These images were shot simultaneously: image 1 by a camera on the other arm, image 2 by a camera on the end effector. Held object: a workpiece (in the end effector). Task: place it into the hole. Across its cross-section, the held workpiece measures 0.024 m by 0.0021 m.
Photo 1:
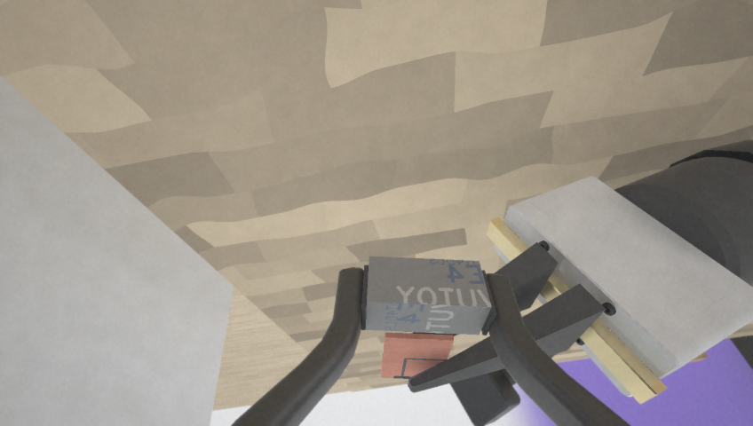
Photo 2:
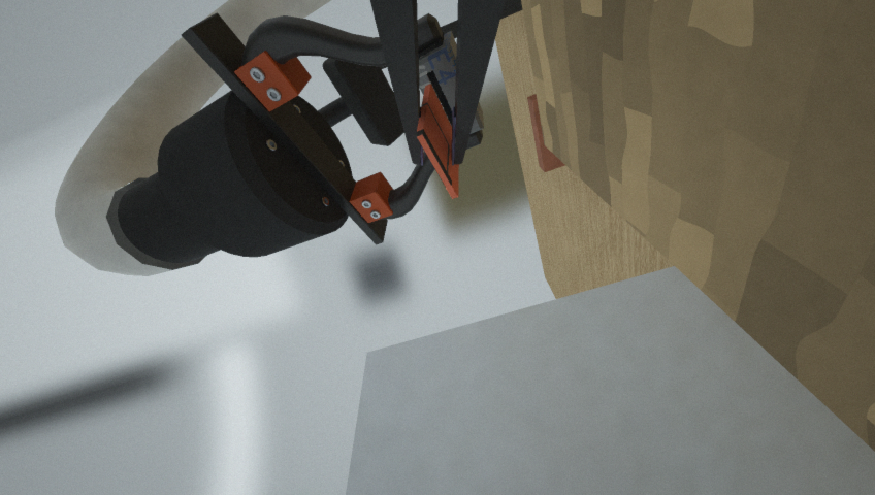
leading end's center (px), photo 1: [419, 336]
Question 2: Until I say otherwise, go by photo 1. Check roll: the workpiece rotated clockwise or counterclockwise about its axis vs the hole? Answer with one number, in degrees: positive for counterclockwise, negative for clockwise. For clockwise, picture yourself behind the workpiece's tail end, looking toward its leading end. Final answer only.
0
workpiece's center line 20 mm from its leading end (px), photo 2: [440, 146]
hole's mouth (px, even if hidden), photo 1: [420, 316]
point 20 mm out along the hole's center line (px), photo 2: [441, 129]
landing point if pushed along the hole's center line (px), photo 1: [424, 313]
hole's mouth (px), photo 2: [444, 102]
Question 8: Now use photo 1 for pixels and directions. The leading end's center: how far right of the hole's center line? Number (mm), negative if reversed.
1
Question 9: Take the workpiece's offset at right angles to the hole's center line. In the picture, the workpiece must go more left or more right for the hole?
More left
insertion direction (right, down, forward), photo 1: [0.04, -0.76, -0.65]
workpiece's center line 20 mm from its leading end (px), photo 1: [413, 362]
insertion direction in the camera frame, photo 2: [0.05, -0.76, 0.65]
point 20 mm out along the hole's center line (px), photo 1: [413, 347]
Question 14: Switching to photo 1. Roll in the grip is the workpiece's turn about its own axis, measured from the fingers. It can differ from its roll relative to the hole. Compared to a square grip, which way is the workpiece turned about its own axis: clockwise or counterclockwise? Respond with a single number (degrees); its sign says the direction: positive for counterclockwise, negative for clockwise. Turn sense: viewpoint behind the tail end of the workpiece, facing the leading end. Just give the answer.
26
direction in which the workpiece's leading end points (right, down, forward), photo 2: [0.05, -0.76, 0.65]
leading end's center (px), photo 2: [443, 116]
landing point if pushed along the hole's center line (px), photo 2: [444, 98]
